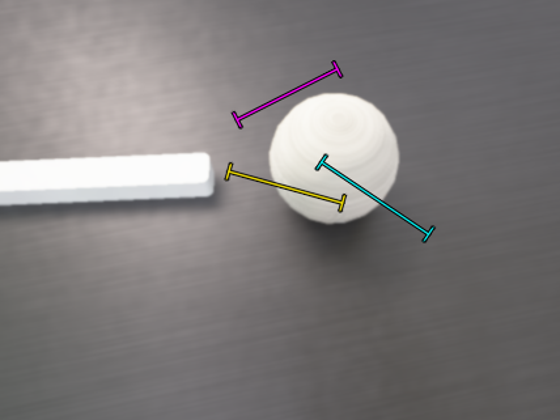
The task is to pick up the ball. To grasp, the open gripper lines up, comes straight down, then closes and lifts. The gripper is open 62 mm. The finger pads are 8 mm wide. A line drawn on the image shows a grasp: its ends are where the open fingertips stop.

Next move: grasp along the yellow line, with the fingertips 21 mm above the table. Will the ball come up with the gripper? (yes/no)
no
